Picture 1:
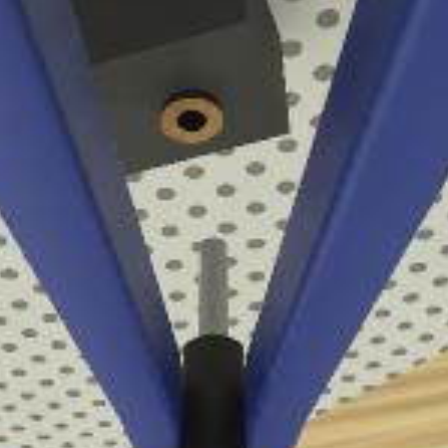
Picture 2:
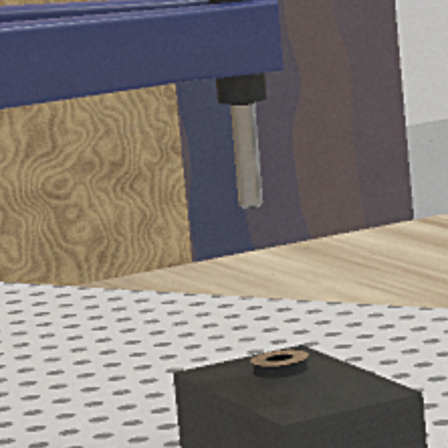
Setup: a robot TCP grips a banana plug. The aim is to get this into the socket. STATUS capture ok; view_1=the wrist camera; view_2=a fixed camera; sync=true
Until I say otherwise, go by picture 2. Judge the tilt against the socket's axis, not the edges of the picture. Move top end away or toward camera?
away

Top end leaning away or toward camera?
toward

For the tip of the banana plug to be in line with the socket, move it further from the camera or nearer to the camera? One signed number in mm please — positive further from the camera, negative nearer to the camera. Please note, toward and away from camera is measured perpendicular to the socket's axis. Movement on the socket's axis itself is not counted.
-2

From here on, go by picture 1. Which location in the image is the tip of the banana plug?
(213,242)

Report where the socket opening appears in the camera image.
(191,120)

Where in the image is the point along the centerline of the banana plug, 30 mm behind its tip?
(213,429)

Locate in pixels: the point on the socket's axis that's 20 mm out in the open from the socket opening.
(196,223)

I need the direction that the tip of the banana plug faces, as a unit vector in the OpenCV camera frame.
[0.00, -0.89, 0.46]

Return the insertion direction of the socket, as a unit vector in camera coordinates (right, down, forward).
[-0.04, -0.88, 0.47]

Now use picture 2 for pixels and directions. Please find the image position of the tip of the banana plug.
(251,207)

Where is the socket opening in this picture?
(279,358)

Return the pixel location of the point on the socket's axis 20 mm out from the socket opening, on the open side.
(268,239)

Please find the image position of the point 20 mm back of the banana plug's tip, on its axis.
(241,87)

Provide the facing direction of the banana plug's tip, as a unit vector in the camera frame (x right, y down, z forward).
[0.07, 0.99, 0.13]

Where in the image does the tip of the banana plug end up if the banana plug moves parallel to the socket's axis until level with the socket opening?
(265,356)

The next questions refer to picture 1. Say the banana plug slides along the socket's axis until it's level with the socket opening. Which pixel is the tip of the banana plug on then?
(206,110)
